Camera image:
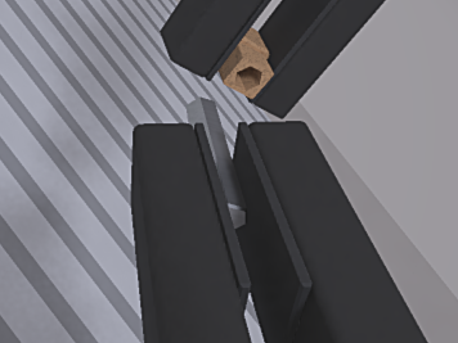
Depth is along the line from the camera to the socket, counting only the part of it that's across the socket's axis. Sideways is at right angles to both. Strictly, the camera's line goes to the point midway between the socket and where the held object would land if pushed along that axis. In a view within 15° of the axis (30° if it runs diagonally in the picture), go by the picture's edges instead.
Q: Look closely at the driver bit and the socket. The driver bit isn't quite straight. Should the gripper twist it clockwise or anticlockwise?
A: clockwise

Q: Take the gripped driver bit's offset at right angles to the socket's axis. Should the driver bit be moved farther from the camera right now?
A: Yes

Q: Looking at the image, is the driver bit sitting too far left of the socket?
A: Yes

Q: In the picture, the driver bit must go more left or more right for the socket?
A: More right

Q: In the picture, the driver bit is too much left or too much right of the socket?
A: Too much left
